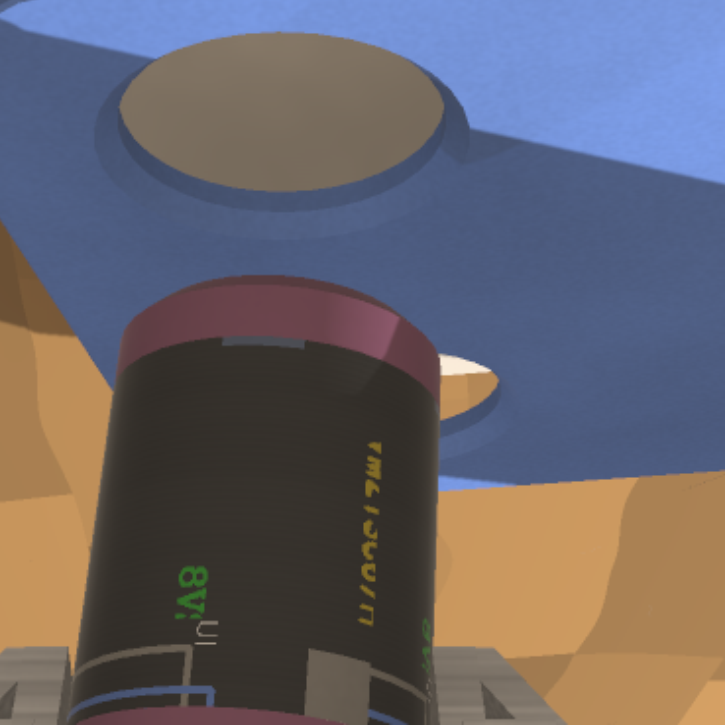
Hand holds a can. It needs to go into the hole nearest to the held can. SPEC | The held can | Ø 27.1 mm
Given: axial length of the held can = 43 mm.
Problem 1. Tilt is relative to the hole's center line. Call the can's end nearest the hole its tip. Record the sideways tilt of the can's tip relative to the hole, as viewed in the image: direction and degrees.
Right, 4°

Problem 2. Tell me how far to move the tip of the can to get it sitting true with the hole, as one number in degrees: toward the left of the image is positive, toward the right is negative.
4°

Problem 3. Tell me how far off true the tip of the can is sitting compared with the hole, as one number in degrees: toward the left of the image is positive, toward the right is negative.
-4°

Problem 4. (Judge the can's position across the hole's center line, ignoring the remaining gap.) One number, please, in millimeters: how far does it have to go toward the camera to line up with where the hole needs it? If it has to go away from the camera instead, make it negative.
+1 mm
